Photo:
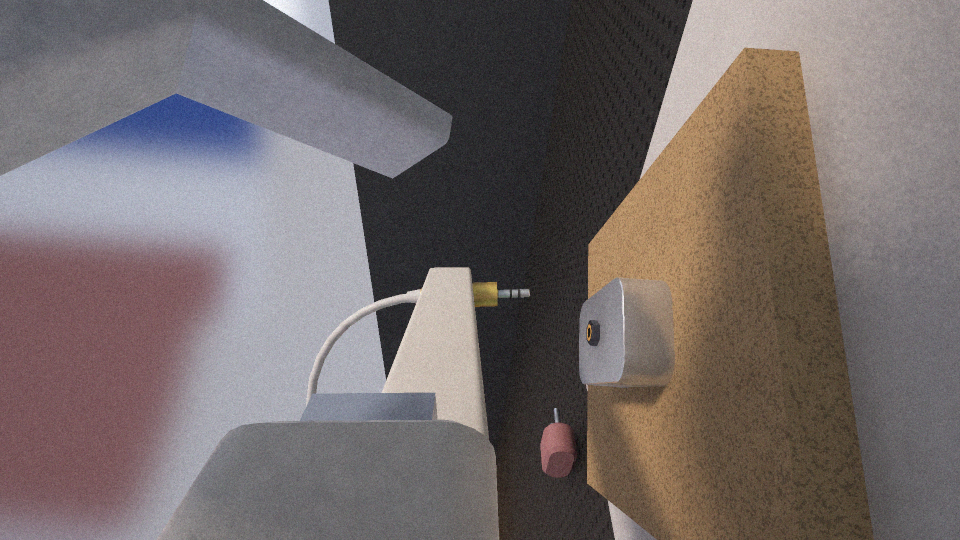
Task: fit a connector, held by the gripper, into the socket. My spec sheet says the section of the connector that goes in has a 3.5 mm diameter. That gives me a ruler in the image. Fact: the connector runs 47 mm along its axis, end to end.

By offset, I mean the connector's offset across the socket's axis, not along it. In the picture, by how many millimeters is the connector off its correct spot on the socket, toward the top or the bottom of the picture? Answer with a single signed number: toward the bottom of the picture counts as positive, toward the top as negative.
-14.4 mm
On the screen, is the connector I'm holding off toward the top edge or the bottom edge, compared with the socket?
top
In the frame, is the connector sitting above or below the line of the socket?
Above
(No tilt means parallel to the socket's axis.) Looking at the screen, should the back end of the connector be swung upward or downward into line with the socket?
upward
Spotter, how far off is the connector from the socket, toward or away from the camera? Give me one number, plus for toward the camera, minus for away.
-12.4 mm
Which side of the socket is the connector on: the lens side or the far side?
the far side
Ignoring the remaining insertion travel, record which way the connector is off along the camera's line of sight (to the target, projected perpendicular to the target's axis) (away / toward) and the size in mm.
Away, 12.4 mm
